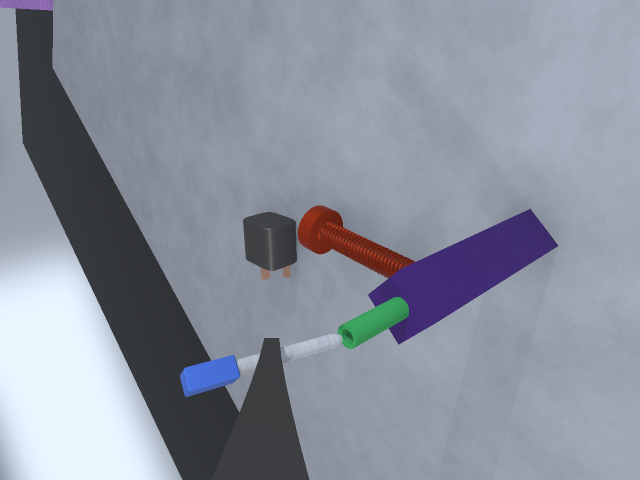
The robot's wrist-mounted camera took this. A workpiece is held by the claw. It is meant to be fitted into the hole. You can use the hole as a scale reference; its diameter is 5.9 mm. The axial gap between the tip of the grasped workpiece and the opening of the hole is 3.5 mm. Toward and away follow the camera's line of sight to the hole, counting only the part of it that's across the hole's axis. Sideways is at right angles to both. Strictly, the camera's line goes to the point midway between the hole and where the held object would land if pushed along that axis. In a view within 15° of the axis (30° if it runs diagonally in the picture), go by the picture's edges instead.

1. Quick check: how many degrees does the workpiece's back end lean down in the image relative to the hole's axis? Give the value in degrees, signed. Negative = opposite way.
-10.6

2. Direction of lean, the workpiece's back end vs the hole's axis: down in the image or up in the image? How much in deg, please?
Up, 10.6°

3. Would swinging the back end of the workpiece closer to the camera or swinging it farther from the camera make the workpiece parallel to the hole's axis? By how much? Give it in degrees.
Closer, 4.4°
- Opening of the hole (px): (346, 336)
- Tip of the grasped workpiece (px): (339, 339)
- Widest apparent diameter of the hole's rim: 16 px
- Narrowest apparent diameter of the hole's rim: 9 px
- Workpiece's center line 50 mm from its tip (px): (212, 374)
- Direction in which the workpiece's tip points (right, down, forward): [0.84, -0.12, 0.52]
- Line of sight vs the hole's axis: 52.6°
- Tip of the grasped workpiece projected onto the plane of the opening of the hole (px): (346, 335)
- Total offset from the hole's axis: 0.6 mm
